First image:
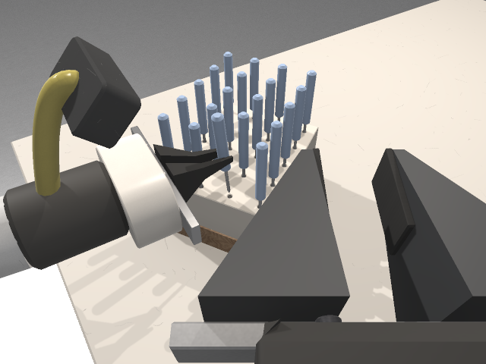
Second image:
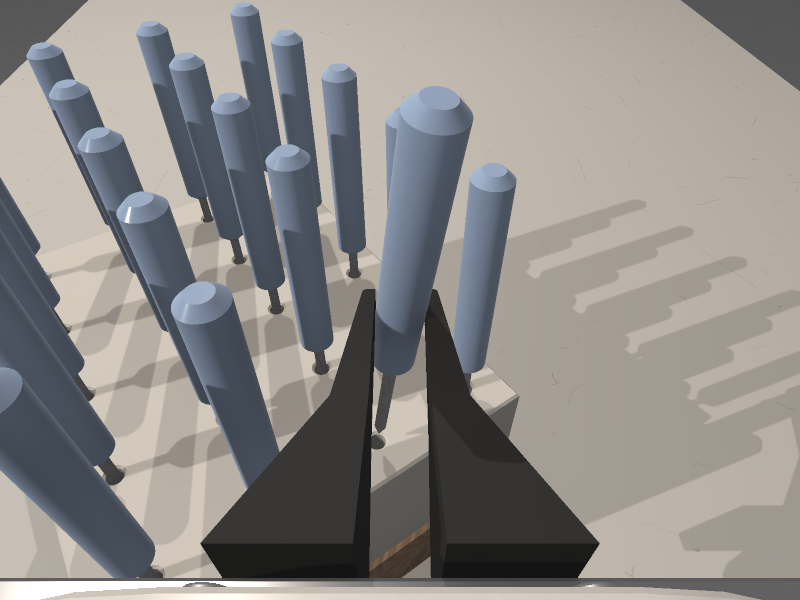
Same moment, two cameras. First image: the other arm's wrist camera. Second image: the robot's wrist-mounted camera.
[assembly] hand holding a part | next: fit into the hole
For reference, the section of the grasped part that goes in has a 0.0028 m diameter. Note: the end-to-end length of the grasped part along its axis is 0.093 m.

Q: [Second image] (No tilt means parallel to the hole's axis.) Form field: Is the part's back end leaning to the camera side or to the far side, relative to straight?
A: The back end leans 7° to the camera side.

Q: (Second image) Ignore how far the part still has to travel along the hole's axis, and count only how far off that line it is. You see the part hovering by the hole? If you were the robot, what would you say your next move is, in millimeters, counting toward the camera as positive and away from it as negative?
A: -1 mm

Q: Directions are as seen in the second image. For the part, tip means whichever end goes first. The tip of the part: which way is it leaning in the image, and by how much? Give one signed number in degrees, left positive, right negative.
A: 6°

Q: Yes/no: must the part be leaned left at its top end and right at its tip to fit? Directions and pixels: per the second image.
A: yes
